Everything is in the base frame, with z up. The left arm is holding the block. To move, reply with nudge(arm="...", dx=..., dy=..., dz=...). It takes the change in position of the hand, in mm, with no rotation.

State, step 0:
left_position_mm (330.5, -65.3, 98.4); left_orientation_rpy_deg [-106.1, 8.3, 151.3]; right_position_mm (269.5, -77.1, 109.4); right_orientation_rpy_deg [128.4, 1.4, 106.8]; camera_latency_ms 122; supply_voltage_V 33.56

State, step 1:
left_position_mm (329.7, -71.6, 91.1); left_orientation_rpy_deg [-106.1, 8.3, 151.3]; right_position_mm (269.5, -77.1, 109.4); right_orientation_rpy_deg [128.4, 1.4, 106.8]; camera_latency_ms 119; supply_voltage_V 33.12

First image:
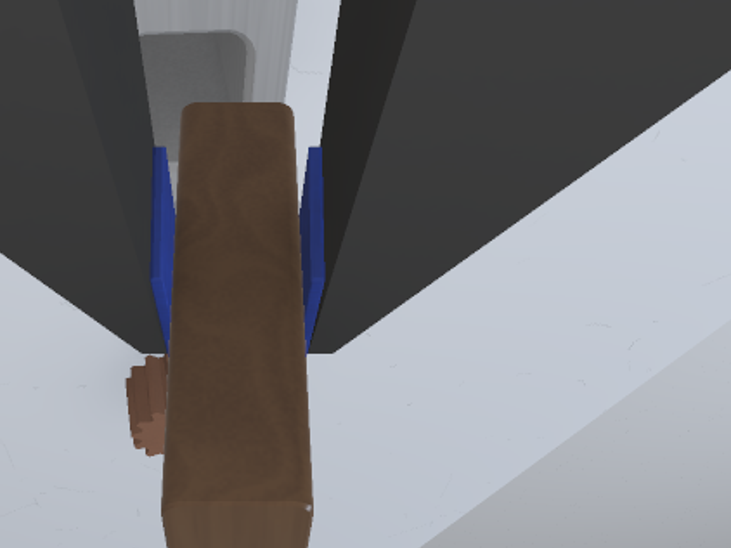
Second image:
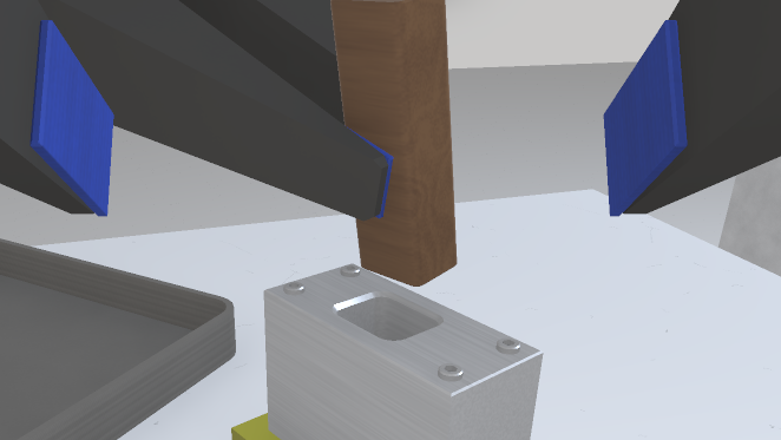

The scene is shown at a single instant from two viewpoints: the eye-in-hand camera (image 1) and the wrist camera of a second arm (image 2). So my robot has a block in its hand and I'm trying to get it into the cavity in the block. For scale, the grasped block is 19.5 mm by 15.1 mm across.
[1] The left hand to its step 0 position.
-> nudge(arm="left", dx=0.8, dy=6.3, dz=7.3)

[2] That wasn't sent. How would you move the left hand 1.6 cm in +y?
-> nudge(arm="left", dx=0.0, dy=16.0, dz=0.0)

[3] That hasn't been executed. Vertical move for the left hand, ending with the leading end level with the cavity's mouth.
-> nudge(arm="left", dx=0.0, dy=0.0, dz=-11.2)
